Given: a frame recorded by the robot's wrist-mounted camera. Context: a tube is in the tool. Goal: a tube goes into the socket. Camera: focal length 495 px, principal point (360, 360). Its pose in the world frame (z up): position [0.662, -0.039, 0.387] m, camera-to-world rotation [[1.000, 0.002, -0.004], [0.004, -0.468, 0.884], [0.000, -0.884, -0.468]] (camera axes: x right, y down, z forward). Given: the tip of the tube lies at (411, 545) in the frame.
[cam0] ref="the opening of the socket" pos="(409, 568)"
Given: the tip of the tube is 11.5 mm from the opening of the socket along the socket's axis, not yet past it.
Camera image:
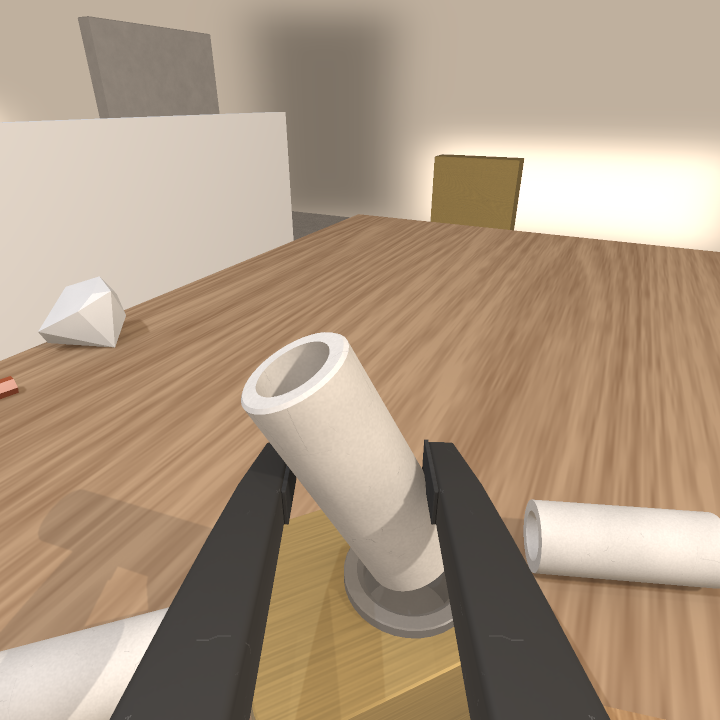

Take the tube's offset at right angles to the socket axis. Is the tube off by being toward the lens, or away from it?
Toward the lens, 1 mm.

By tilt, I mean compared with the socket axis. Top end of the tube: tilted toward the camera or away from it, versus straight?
Toward

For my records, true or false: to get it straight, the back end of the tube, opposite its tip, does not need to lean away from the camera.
False

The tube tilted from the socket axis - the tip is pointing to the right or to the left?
Right

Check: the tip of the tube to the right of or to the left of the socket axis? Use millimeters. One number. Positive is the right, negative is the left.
0

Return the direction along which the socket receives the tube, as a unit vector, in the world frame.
[0.00, 0.00, -1.00]

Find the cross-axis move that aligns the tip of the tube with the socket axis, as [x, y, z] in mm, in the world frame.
[0.0, 1.1, 0.0]

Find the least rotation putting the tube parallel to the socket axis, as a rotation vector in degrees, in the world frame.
[-4, 26, 0]

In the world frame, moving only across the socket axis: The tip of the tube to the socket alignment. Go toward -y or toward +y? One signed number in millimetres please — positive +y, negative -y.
+1
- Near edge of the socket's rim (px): (406, 609)
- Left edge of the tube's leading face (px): (368, 552)
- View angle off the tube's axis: 41°
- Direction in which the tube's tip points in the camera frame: [0.44, 0.76, 0.48]
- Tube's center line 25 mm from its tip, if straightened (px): (415, 483)
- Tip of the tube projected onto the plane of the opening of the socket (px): (409, 570)
